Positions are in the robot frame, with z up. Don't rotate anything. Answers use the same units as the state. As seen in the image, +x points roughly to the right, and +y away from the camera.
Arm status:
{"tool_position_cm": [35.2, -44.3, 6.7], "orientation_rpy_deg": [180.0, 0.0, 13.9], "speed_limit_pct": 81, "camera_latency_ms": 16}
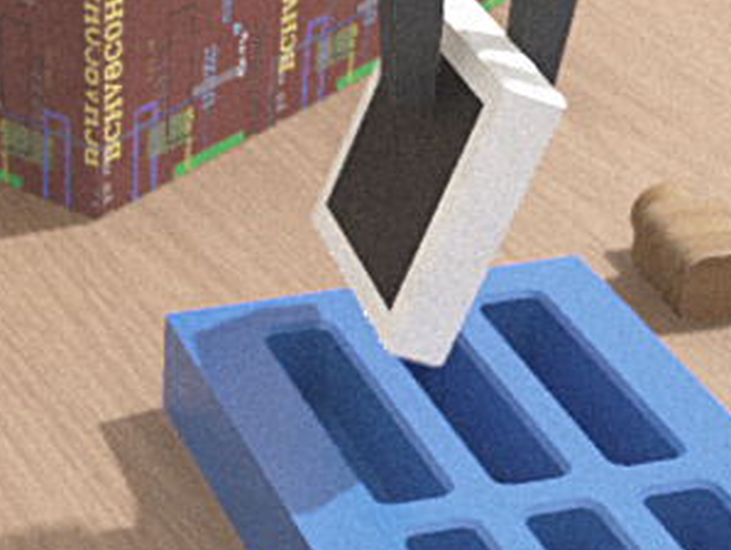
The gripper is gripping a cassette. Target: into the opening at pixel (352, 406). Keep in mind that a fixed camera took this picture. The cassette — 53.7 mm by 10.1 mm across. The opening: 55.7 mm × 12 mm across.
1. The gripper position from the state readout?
[35.2, -44.3, 6.7]
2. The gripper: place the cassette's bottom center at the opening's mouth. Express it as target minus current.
[-0.3, -1.2, -1.5]
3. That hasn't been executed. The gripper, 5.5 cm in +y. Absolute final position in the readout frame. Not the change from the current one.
[35.2, -38.8, 6.7]
